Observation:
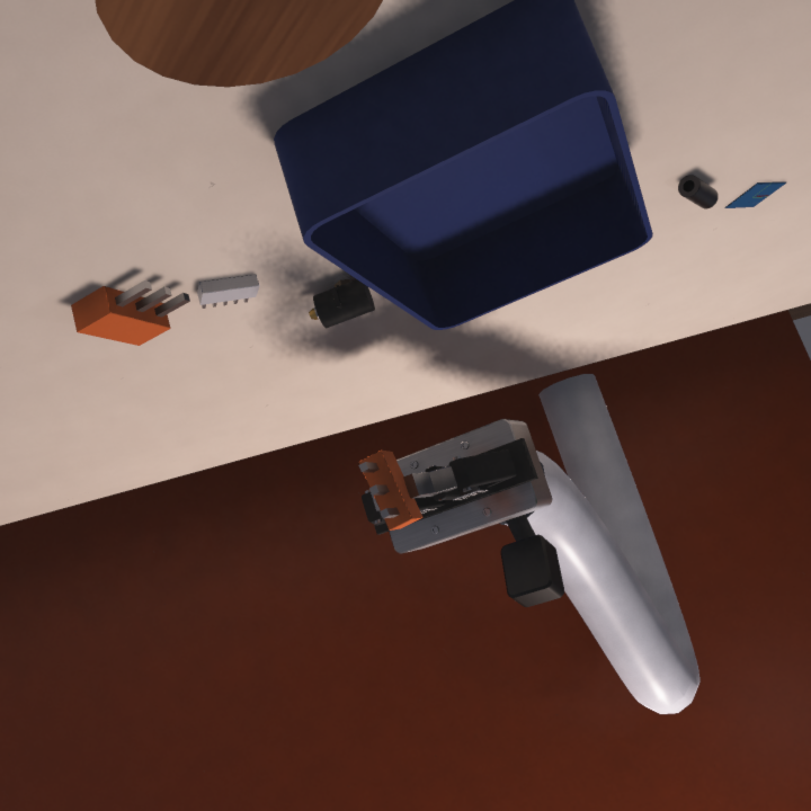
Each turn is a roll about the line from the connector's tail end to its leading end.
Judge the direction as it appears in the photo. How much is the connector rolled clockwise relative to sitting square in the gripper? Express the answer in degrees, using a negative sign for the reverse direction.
-7
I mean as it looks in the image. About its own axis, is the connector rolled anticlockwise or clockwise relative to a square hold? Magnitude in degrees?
anticlockwise, 7 degrees
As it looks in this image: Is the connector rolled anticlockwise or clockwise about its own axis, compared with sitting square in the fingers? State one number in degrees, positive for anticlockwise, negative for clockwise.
7
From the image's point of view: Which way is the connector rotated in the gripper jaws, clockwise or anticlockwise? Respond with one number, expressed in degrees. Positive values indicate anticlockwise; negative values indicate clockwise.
7
